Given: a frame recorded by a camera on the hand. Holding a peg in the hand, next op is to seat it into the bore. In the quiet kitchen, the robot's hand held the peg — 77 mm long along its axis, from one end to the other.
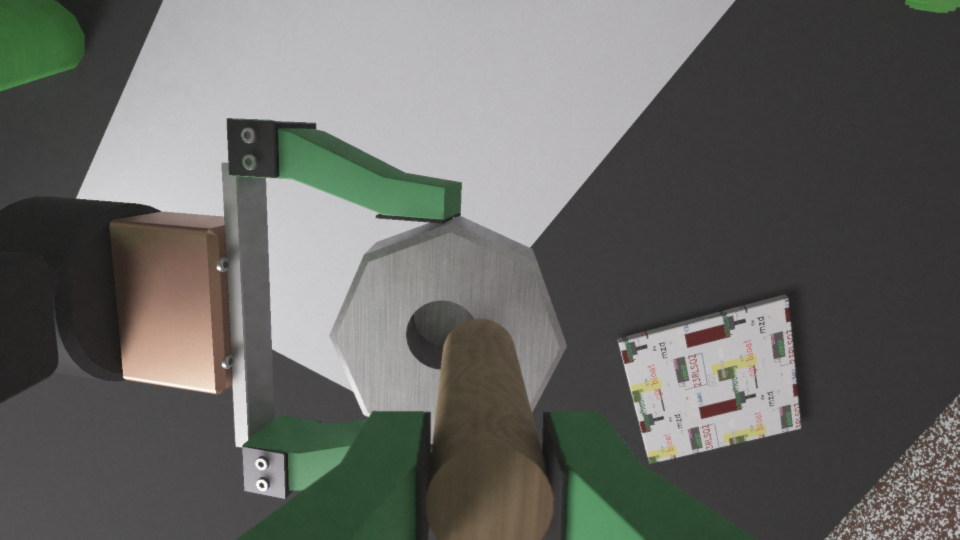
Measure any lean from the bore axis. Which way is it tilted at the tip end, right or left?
left

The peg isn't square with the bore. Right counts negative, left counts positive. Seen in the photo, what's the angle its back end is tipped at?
-2°

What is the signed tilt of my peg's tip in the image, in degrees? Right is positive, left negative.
-2°

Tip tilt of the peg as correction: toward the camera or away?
As correction, the tip should be tilted 2° toward the camera.

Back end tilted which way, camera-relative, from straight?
Toward the camera.

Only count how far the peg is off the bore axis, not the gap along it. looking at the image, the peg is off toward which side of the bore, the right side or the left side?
the right side

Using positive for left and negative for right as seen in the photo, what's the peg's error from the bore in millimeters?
-11.4 mm

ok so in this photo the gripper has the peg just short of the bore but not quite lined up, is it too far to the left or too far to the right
too far to the right
